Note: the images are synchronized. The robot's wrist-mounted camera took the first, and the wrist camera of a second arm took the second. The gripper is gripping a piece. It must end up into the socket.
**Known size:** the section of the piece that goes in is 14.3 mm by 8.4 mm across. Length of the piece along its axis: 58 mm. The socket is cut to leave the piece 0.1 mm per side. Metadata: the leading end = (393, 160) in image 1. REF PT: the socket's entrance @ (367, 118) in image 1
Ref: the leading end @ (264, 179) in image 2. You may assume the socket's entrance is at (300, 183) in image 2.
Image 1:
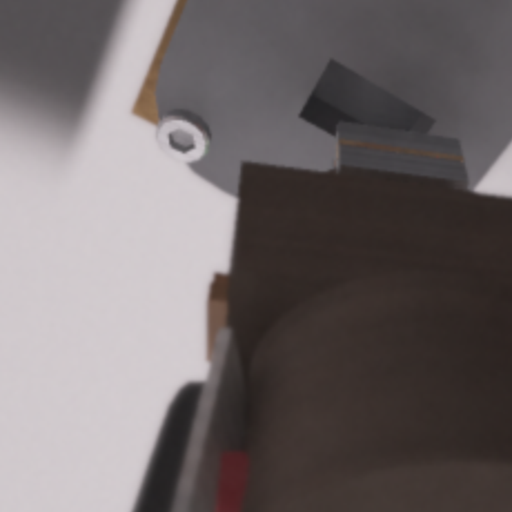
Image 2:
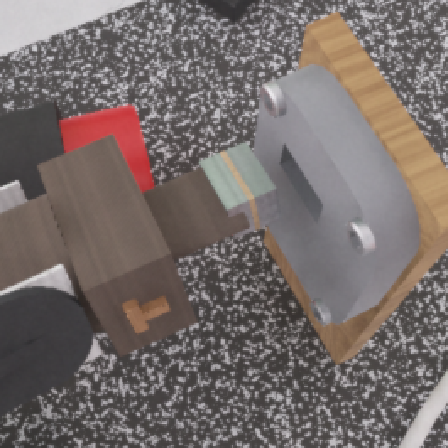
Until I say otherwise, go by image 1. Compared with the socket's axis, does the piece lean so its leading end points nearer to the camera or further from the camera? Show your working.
Leading end at (393, 160)
50 mm back along its center line: (434, 490)
If it were straight, that would be at (379, 500)
The difference has a component of 10.0 px nearer to the camera
At about 7.58 px/mm, that's 10.0 / 7.58 = 1.3 mm
Its rear end leans asin(1.3 / 50) = 1° that way, so its leading end points further from the camera
=> Further

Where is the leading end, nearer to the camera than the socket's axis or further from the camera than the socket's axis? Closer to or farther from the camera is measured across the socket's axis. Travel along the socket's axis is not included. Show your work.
Image 1: leading end at (393, 160), socket at (367, 118)
Image 2: leading end at (264, 179), socket at (300, 183)
Let g be the gap along the axis, d the offset away from image 1's camera, and s the offset to the right in image 1
s ≈ 3.4 mm
In image 1 it looks 4.4 mm out along the axis: 0.48 g + 0.88 d - 0.03 s = 4.4
In image 2 it looks 5.9 mm out along the axis: 0.95 g - 0.21 d + 0.23 s = 5.9
Solving: g = 5.8 mm, d = 1.9 mm
=> Further

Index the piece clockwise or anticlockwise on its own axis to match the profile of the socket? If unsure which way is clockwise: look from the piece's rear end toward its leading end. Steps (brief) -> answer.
Across its leading end, its midline runs from (336, 152) to (447, 167)
Matched to the socket, that would run from (343, 134) to (440, 184)
So it's rolled about 21° anticlockwise
=> Clockwise

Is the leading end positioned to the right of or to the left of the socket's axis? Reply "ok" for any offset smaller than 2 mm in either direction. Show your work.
Leading end at (393, 160), socket at (367, 118)
Gap along the axis ≈ 5.8 mm
Pushed straight in, it lands at (394, 135)
Its miss has a component of 27.7 px to the right
Scale that way ≈ 8.08 px/mm
Offset = 27.7 / 8.08 = 3.4 mm
=> Right

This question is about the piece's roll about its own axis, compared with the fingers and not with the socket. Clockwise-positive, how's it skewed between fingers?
+11°

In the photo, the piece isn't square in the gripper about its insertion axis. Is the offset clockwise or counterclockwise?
Clockwise
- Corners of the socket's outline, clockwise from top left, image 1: (331, 58), (436, 120), (399, 172), (297, 116)
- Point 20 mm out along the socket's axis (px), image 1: (359, 212)
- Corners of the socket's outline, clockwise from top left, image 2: (284, 142), (323, 205), (316, 224), (279, 164)
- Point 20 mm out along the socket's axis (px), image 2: (207, 228)
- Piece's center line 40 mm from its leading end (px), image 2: (70, 263)
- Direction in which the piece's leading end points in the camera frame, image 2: [0.91, -0.40, 0.07]
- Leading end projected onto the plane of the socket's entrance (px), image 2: (290, 166)
